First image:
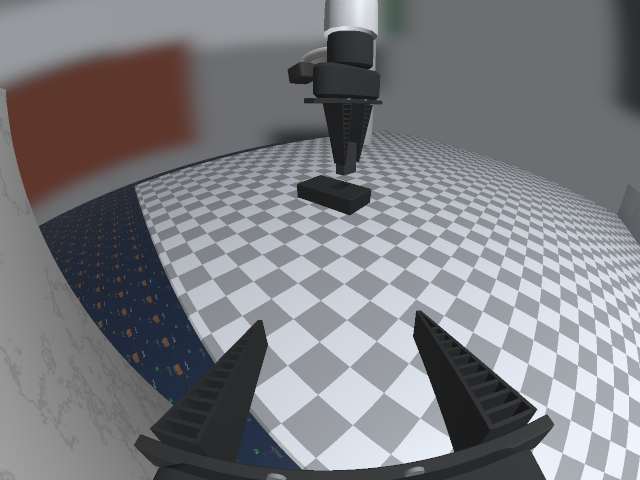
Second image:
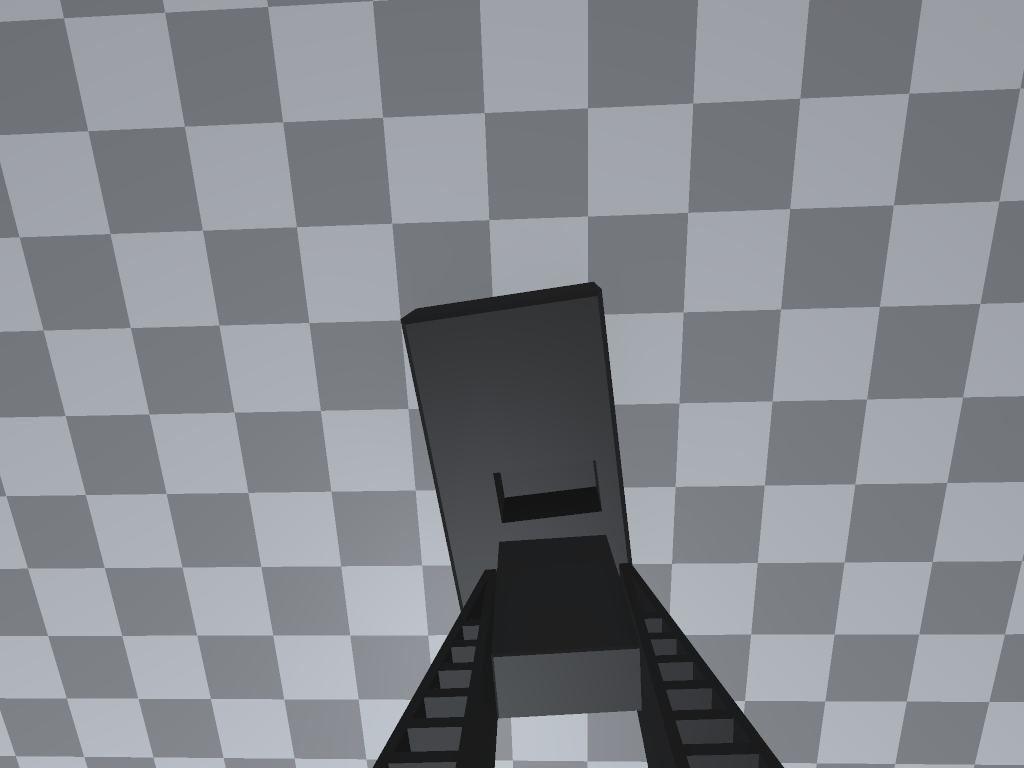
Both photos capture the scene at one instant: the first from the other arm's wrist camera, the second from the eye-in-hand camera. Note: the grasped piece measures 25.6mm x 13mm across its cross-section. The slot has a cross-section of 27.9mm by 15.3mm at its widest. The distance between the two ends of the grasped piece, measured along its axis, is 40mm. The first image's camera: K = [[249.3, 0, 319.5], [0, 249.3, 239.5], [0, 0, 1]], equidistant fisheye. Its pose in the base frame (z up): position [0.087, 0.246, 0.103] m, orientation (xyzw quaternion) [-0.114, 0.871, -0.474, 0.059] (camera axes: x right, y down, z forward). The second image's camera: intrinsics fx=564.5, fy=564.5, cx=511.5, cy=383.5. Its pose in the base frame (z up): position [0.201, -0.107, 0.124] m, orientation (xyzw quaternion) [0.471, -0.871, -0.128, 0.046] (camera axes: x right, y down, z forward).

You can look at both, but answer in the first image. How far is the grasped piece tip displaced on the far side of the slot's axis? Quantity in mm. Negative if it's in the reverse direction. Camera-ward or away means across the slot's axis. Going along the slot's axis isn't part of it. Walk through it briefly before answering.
The first image: tip at (346, 173), slot at (340, 185)
The second image: tip at (554, 562), slot at (547, 492)
Let g be the gap along the axis, d the offset away from the first image's camera, and s the offset to the right in the first image
s ≈ 7.1 mm
In the first image it looks 17.2 mm out along the axis: 0.94 g + 0.35 d = 17.2
In the second image it looks 0.7 mm across the axis (right is positive): 0.78 d + 0.63 s = 0.7
Solving: g = 20.1 mm, d = -4.8 mm
Final answer: -4.8
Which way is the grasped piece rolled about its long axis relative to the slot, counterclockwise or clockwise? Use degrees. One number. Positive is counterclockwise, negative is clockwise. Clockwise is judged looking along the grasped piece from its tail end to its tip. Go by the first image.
-4
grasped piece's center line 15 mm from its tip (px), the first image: (346, 162)
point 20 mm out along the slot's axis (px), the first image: (340, 171)
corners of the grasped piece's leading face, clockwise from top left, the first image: (336, 174), (348, 170), (355, 172), (343, 175)
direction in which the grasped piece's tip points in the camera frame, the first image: [0.01, 0.87, 0.49]
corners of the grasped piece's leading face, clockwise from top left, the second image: (499, 540), (605, 533), (608, 582), (503, 589)
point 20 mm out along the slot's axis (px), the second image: (549, 530)
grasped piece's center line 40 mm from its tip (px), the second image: (568, 682)
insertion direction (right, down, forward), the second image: [0.04, -0.27, 0.96]
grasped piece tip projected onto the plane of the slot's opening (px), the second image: (551, 520)
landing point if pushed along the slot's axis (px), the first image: (345, 187)
